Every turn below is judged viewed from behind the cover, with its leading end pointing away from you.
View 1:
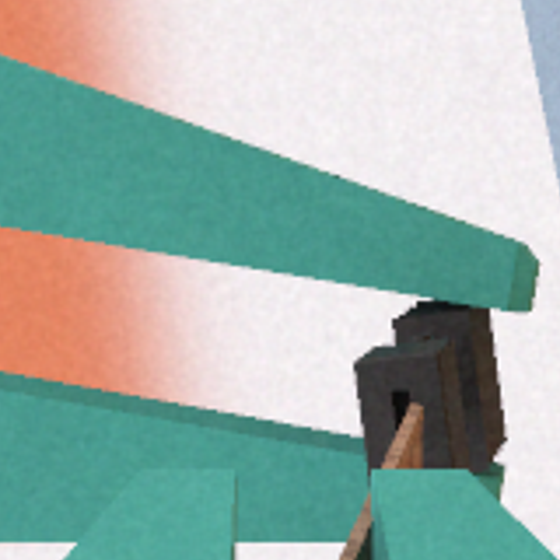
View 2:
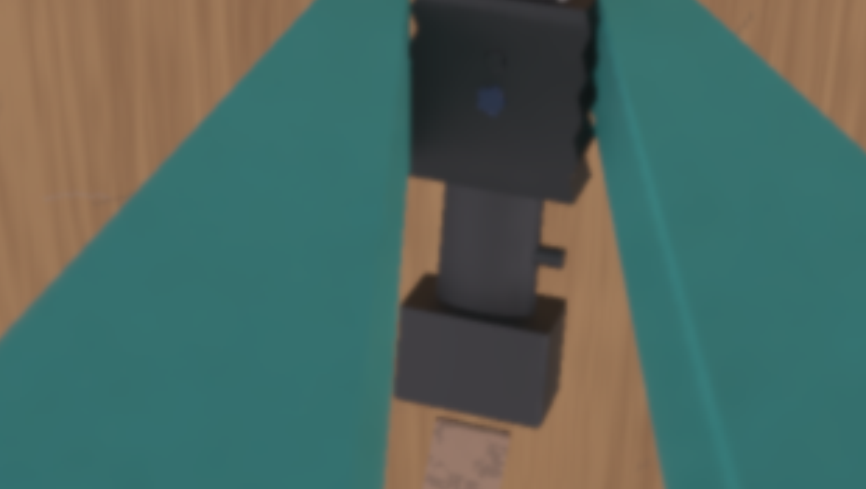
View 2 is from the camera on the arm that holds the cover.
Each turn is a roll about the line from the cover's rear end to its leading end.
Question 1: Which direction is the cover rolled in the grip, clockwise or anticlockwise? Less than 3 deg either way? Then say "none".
Clockwise
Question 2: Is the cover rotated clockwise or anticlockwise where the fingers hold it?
Clockwise
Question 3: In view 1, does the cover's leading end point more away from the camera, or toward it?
Toward
